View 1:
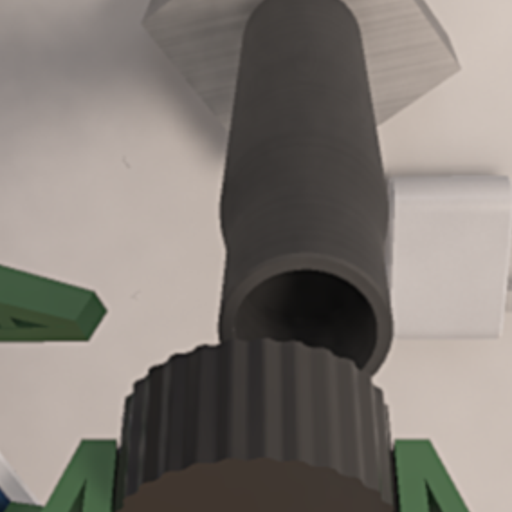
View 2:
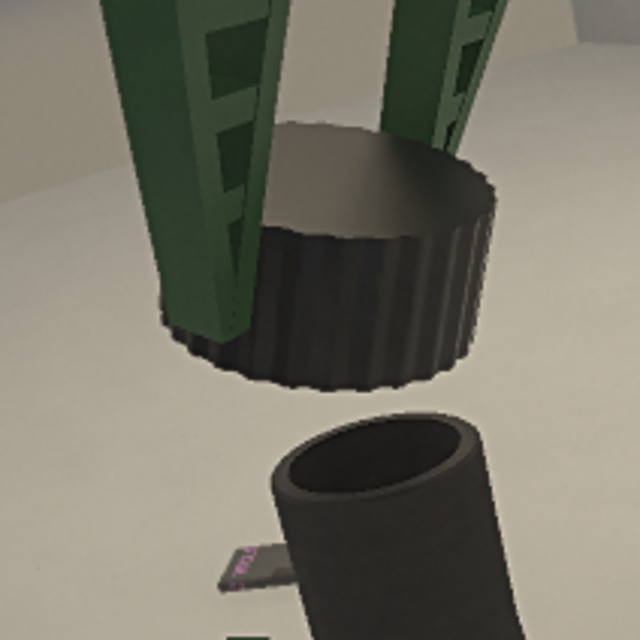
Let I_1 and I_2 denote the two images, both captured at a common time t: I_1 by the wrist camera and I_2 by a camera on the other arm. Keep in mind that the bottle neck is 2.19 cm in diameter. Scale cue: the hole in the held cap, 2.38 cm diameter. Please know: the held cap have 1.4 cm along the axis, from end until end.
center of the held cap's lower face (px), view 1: (255, 419)
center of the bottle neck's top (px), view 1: (305, 333)
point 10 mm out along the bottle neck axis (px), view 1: (305, 378)
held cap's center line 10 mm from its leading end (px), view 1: (255, 499)
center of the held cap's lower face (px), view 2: (317, 316)
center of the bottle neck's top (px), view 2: (373, 454)
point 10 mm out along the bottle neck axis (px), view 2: (352, 361)
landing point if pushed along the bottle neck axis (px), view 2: (355, 478)
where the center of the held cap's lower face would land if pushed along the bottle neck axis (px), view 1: (259, 340)
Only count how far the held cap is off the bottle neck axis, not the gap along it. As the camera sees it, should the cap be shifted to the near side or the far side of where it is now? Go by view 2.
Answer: the far side
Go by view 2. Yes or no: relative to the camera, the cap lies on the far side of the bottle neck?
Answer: No
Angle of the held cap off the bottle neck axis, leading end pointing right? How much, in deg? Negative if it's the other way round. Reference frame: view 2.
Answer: -18
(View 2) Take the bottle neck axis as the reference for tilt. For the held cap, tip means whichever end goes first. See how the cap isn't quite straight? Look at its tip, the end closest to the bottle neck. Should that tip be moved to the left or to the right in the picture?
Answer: Right
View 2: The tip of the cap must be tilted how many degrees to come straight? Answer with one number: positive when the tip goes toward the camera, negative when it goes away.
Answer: +11°
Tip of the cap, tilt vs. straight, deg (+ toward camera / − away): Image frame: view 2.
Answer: -11°
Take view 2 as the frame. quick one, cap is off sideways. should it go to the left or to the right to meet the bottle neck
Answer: to the right
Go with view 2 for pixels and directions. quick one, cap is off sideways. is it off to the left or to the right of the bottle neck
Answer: to the left
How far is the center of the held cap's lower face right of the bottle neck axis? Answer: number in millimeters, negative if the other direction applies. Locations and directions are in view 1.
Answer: -5.6
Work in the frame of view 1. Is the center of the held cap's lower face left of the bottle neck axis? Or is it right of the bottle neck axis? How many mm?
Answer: 5.6 mm left
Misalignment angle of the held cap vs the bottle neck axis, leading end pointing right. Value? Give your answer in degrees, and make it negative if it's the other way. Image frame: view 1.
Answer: -2
